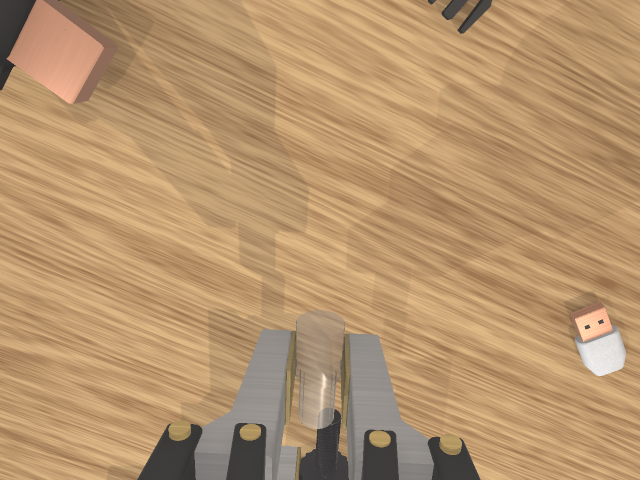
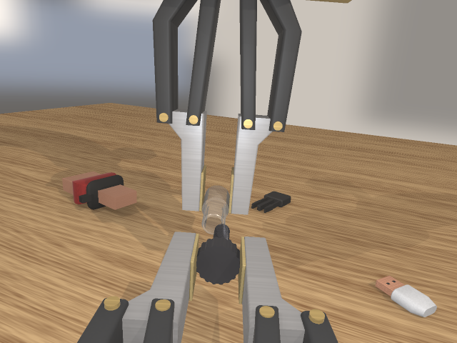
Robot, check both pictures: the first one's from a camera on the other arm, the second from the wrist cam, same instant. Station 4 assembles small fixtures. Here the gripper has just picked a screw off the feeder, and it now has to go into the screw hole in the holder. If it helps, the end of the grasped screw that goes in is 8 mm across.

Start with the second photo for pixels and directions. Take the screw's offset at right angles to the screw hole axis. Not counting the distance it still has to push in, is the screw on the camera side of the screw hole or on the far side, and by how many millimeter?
On the far side, 2.1 mm.
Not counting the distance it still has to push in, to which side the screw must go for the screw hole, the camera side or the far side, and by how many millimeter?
To the camera side, 2.1 mm.
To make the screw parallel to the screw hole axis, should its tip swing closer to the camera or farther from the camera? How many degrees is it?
1° closer
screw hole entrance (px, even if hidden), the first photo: [316, 416]
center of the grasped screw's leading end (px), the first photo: [329, 415]
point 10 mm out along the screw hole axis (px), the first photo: [314, 439]
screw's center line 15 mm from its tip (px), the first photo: [327, 448]
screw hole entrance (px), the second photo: [213, 224]
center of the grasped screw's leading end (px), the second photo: [222, 230]
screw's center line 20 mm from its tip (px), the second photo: [219, 251]
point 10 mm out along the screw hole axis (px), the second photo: [211, 234]
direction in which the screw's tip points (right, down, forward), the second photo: [0.04, -0.32, 0.95]
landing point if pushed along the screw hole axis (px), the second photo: [222, 229]
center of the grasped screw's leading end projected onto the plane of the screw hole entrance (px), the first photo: [330, 412]
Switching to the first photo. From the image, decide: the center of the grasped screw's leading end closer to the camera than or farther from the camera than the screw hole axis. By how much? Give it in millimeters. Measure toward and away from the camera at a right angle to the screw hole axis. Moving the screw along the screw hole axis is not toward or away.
2.3 mm farther
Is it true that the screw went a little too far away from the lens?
Yes
